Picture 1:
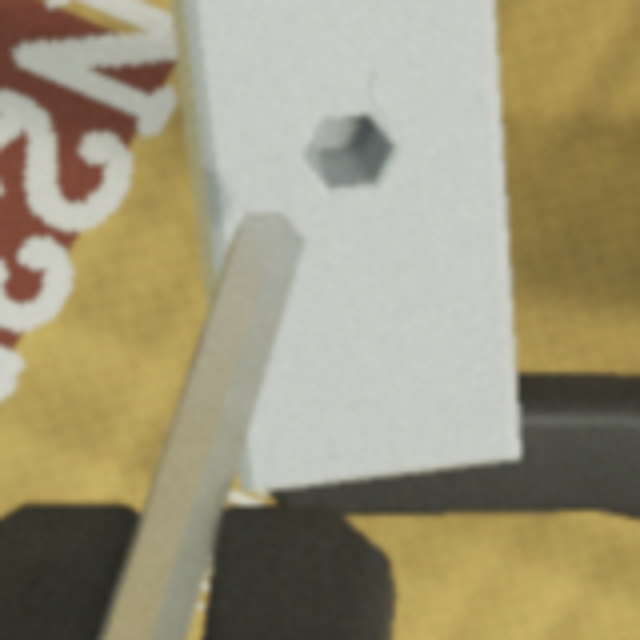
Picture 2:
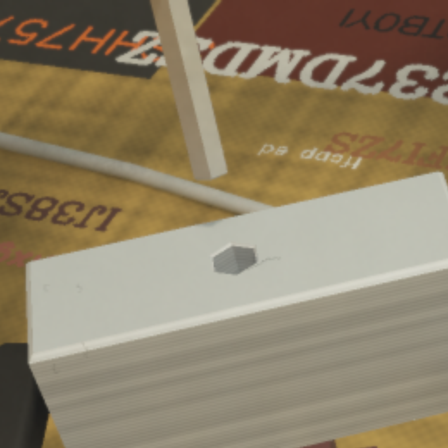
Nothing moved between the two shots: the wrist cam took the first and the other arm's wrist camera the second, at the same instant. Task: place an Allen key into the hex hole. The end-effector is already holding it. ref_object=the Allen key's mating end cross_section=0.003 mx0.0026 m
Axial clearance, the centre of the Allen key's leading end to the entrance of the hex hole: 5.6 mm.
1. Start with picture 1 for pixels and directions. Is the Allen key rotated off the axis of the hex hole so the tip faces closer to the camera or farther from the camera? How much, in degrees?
3 degrees farther
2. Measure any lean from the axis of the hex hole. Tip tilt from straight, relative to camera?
3° away from the camera.
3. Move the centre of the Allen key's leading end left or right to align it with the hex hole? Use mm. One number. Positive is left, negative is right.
-3.9
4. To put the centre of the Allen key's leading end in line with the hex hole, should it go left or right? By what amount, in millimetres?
3.9 mm right
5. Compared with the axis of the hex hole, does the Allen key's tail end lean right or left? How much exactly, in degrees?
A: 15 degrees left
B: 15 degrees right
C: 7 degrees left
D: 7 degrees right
A
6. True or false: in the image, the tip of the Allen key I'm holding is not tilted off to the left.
True
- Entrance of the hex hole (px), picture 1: [348, 154]
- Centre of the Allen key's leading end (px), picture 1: [269, 237]
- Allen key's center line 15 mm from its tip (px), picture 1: [204, 444]
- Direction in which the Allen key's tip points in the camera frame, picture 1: [0.02, -0.62, 0.78]
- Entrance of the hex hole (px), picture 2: [233, 258]
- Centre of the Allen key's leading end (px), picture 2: [211, 174]
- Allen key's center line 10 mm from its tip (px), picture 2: [181, 50]
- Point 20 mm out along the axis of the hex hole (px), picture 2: [171, 40]
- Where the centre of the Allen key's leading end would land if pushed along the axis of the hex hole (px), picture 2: [226, 229]
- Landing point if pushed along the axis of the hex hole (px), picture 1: [253, 167]
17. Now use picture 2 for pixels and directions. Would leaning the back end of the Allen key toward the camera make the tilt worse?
No
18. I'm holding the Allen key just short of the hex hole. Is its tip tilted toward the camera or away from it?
Toward the camera.
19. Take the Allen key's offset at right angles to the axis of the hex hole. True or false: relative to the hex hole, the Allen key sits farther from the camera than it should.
True
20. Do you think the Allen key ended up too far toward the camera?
No
